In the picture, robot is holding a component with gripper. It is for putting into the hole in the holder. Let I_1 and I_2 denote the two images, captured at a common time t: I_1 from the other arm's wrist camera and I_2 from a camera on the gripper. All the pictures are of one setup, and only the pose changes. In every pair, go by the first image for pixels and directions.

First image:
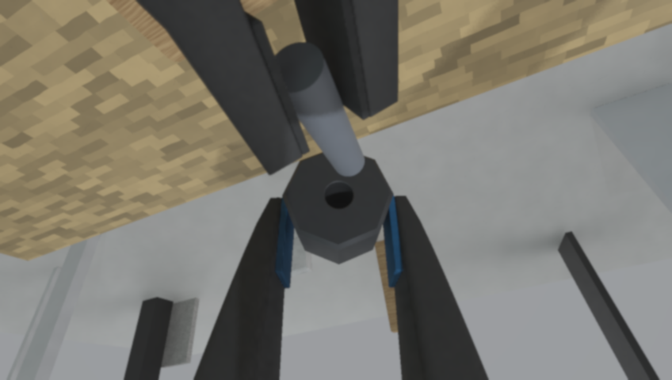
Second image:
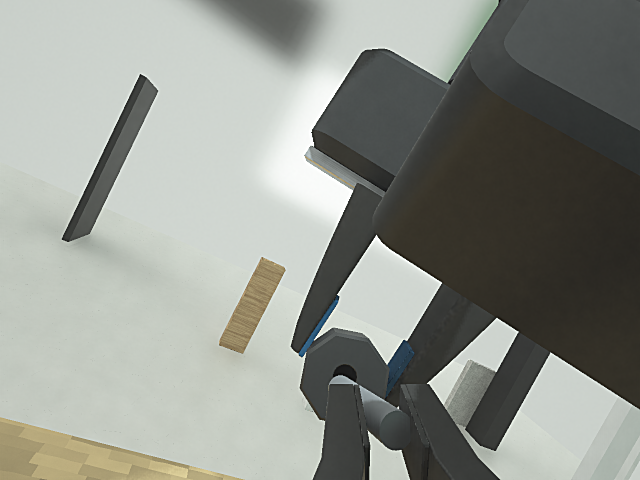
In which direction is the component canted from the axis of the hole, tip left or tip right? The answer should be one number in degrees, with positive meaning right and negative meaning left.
11.8
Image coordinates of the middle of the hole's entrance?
[338, 194]

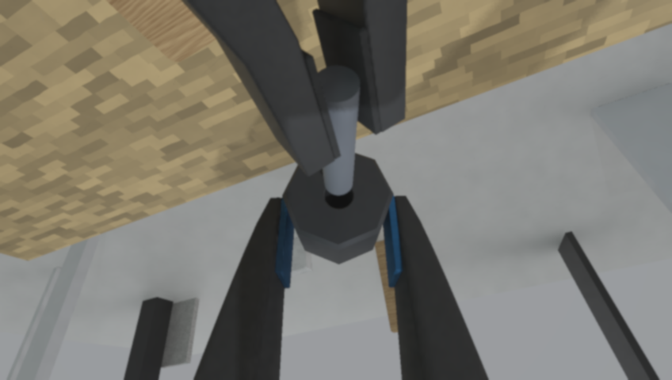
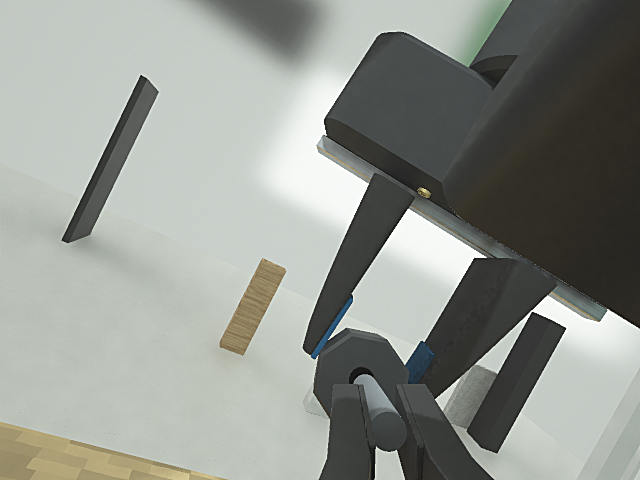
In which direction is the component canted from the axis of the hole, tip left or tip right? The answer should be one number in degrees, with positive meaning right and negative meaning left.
0.0
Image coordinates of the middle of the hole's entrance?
[338, 194]
